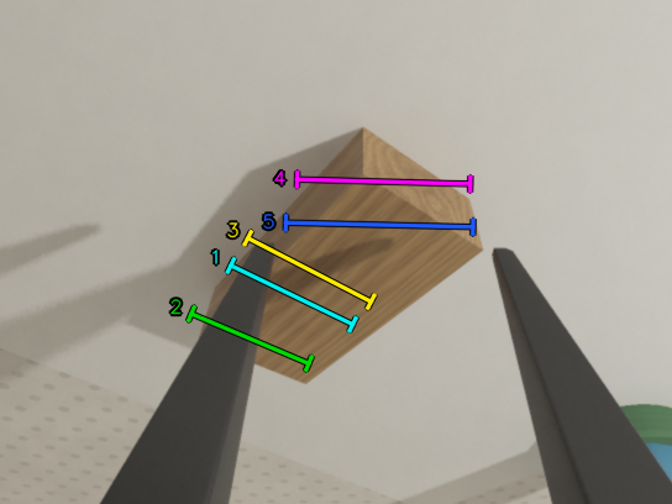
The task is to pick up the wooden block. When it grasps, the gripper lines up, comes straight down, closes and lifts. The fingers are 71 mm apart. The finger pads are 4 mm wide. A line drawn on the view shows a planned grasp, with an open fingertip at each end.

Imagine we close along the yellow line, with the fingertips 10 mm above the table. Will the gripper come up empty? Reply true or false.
false
